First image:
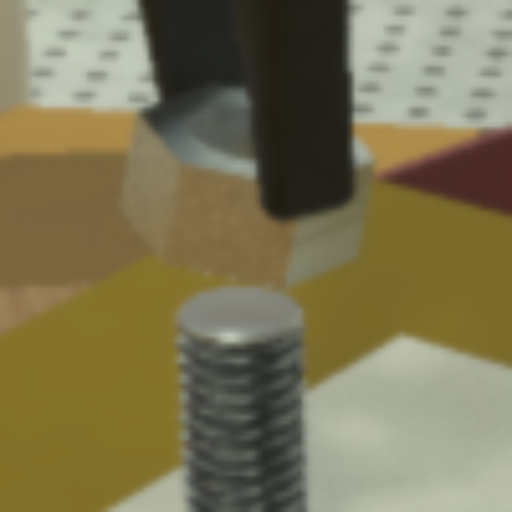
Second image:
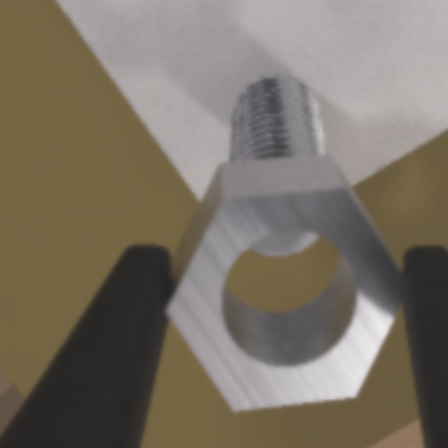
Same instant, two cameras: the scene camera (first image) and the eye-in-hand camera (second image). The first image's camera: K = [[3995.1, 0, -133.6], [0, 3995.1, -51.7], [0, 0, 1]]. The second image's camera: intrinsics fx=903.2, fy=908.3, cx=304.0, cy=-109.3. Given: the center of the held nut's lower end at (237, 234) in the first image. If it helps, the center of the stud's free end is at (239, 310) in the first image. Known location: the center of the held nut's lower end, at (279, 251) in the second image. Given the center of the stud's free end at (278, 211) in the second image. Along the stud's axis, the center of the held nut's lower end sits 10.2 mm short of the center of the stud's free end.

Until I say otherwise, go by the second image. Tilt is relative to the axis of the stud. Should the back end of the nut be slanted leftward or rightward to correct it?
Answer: It should be slanted leftward.
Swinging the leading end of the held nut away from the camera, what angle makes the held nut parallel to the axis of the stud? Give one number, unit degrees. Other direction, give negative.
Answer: -9.3
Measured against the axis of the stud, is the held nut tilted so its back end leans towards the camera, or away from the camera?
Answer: towards
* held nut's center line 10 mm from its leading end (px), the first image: (250, 161)
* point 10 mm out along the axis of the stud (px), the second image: (278, 250)
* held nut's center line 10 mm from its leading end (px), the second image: (286, 285)
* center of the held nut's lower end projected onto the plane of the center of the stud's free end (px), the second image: (278, 211)
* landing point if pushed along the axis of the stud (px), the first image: (239, 311)
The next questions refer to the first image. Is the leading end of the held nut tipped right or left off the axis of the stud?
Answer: left
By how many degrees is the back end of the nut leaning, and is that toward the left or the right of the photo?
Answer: 10.5°, toward the right.
